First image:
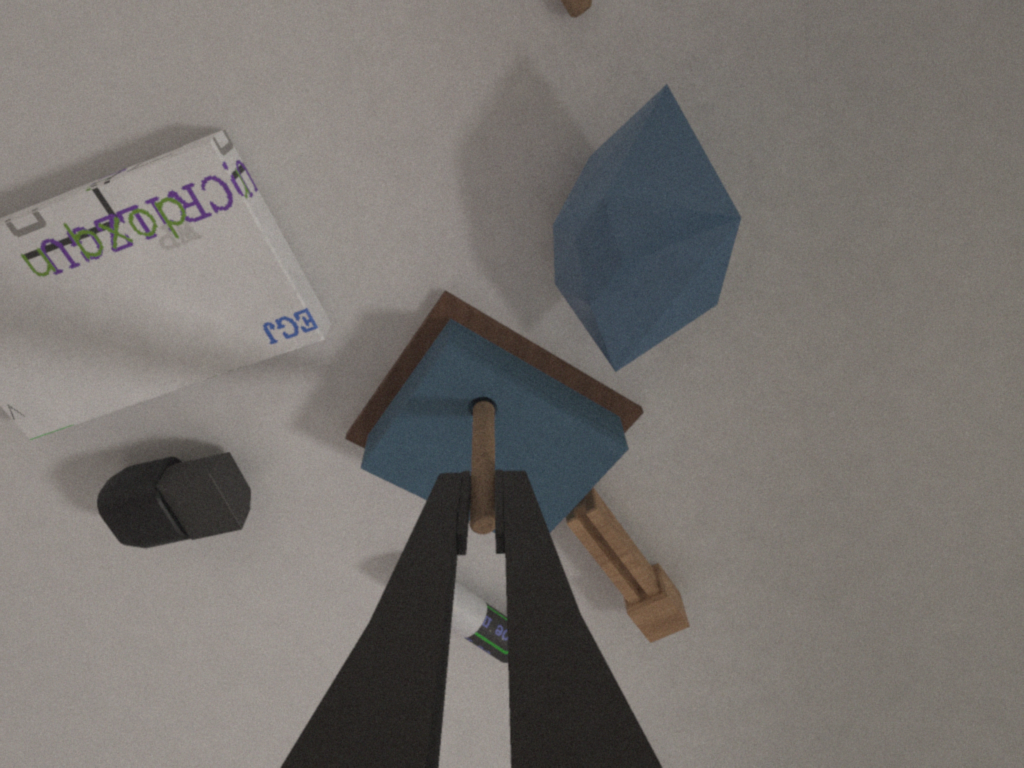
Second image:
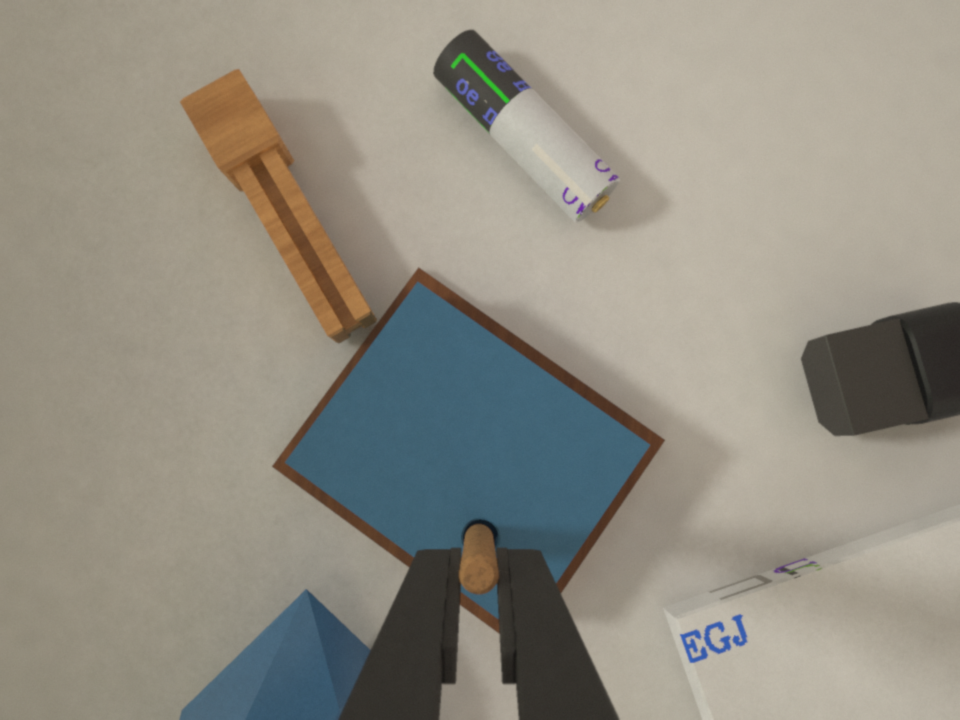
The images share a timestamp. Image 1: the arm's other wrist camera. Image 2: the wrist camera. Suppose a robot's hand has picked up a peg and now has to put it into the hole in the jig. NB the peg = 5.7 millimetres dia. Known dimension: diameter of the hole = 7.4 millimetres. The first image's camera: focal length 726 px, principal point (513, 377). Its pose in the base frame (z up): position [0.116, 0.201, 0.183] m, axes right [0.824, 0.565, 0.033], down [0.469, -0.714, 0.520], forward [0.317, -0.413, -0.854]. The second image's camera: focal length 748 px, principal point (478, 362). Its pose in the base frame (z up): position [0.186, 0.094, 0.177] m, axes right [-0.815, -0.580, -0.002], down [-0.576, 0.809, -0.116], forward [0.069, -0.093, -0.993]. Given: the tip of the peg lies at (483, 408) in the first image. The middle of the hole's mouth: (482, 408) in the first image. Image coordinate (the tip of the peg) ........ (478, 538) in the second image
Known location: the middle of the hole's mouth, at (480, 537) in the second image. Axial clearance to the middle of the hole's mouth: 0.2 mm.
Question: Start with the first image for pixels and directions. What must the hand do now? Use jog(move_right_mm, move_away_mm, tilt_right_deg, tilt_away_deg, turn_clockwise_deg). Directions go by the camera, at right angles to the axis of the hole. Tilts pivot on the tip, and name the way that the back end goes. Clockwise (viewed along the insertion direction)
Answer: jog(-0.4, 0.1, 0, 0, 0)
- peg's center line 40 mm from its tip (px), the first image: (482, 508)
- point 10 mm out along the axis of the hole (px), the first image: (482, 430)
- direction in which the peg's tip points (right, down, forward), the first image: [-0.03, -0.52, 0.85]
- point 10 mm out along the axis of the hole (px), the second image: (480, 543)
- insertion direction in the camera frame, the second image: [0.00, 0.12, 0.99]
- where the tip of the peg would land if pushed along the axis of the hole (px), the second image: (478, 538)
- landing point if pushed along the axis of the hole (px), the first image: (483, 408)
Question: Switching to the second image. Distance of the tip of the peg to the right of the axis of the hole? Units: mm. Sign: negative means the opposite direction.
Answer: 0
